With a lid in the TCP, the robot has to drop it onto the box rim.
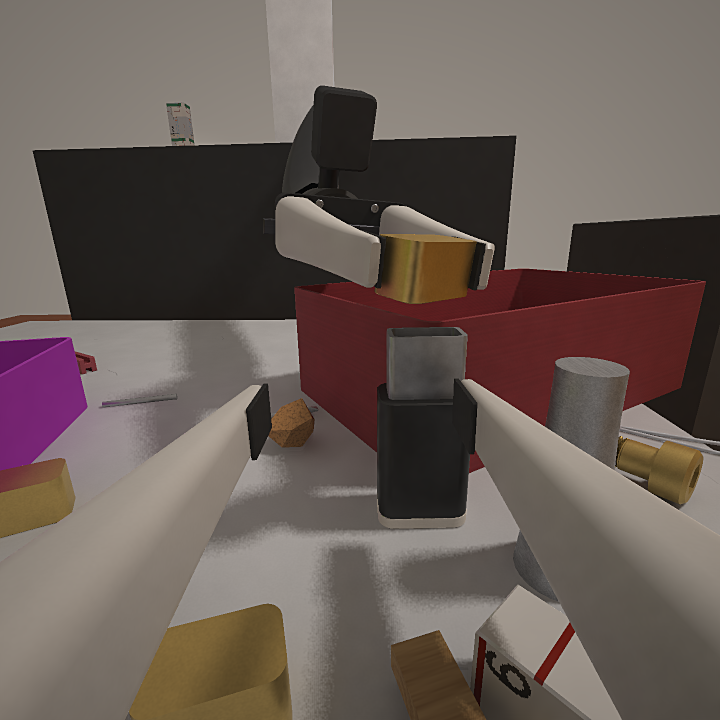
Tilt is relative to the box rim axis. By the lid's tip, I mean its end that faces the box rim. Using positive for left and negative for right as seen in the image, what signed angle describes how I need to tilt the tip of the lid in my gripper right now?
-6°

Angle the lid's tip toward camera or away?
toward

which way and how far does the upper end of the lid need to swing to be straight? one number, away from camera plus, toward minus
+4°

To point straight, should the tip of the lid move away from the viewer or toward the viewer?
toward

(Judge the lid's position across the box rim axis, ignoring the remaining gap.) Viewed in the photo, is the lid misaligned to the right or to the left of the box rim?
Left
